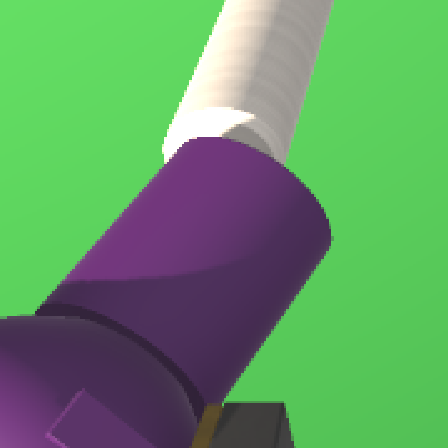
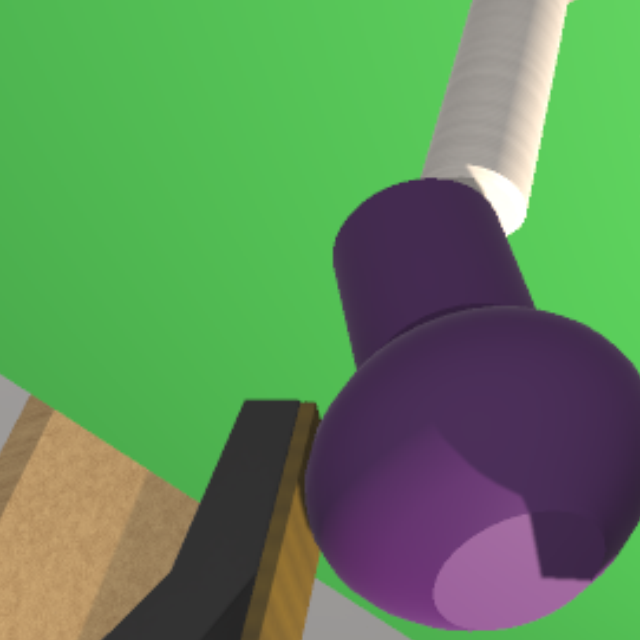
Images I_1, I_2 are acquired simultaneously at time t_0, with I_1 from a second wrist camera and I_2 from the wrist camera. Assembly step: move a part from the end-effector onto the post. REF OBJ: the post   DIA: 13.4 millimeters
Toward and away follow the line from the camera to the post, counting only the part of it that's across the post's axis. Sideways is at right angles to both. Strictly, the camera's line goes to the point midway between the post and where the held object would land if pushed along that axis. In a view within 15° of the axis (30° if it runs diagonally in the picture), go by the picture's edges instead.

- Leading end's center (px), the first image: (254, 199)
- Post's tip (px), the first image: (222, 160)
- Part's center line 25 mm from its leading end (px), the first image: (95, 402)
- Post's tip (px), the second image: (469, 210)
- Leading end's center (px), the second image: (418, 246)
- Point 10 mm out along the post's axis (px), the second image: (453, 275)
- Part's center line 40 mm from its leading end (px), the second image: (505, 522)
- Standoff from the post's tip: 6.4 mm
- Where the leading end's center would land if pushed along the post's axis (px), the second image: (429, 205)
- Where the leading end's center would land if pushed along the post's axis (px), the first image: (266, 160)
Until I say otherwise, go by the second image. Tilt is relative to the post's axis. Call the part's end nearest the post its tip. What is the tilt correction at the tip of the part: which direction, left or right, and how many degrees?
Right, 21°
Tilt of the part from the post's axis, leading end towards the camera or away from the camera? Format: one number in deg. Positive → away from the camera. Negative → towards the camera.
16
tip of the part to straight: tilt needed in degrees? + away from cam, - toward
-16°
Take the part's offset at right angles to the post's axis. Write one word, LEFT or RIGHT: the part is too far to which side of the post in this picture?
LEFT
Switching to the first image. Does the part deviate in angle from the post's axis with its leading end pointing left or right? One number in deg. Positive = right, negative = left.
19
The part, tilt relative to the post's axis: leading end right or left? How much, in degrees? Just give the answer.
Right, 19°
